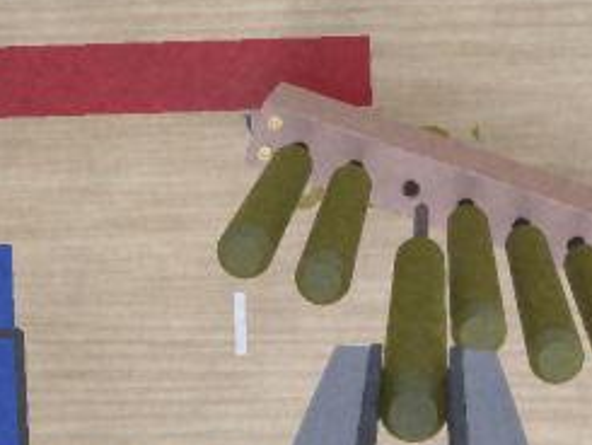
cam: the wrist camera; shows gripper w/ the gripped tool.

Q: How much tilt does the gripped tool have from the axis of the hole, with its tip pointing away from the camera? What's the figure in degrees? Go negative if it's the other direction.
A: 0

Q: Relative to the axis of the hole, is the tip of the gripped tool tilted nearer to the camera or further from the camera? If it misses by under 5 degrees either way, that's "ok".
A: ok

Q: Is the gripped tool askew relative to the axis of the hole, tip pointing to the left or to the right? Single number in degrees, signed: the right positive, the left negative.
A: 0
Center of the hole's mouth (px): [410, 189]
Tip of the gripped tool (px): [422, 202]
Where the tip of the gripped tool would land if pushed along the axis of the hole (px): [422, 190]
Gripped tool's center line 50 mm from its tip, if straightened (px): [418, 281]
